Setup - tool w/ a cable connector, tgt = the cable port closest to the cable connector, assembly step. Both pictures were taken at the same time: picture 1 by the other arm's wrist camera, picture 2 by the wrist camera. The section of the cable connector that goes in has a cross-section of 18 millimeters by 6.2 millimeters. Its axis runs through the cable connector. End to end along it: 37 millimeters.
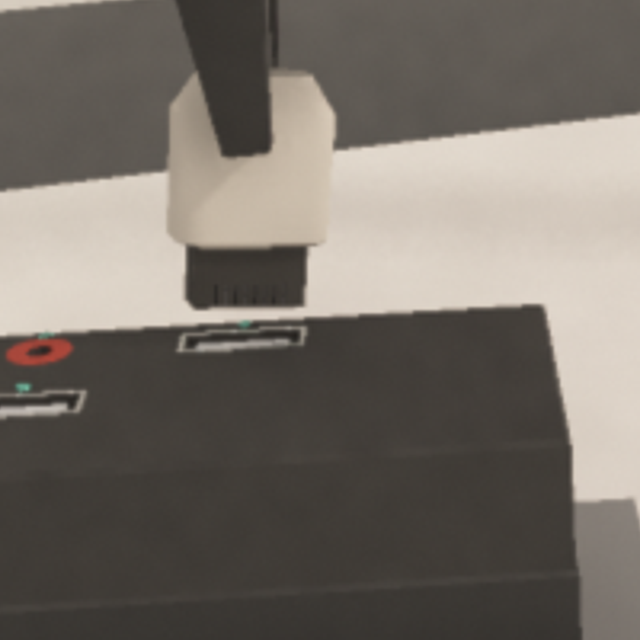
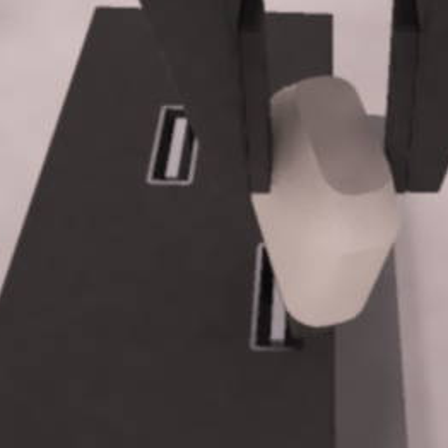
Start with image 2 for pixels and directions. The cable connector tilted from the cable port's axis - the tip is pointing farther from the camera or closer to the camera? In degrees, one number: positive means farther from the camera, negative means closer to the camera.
+8
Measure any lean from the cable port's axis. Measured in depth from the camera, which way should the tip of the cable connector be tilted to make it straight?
Toward the camera
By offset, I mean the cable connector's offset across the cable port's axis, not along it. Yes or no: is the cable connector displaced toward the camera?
Yes
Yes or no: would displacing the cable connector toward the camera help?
No
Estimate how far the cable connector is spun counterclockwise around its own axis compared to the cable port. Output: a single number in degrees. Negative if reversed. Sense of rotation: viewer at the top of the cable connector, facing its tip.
+19
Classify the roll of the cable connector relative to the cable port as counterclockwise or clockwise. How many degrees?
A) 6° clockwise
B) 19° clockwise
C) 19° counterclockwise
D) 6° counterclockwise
C
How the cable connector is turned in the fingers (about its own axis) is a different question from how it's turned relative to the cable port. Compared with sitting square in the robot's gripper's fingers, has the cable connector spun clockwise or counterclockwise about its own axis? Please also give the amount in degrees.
counterclockwise, 18°
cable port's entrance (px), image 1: [242, 339]
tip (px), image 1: [244, 304]
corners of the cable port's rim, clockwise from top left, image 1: [186, 335], [301, 328], [299, 344], [182, 351]
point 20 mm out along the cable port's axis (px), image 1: [229, 219]
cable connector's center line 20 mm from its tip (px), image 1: [250, 179]
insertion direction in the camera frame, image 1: [0.04, 0.91, 0.42]
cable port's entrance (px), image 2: [279, 294]
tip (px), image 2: [296, 279]
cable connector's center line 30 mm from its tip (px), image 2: [331, 164]
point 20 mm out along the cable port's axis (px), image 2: [279, 210]
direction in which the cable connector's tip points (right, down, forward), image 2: [-0.17, 0.62, 0.77]
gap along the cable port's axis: 5.0 mm
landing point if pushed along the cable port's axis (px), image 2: [295, 298]
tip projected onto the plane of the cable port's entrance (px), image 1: [247, 333]
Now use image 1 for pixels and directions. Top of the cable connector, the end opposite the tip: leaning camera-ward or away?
Away
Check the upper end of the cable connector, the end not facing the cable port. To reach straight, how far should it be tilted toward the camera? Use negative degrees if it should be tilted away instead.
7°
